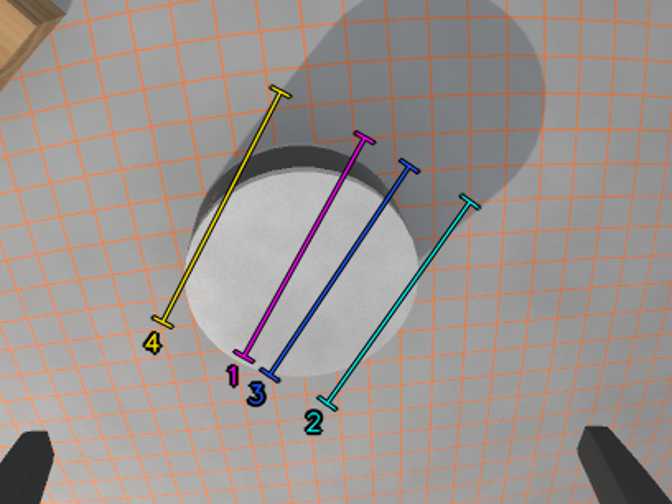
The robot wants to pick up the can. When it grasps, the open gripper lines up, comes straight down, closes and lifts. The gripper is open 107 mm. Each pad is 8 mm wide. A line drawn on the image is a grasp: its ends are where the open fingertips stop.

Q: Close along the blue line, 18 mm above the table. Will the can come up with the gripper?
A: Yes
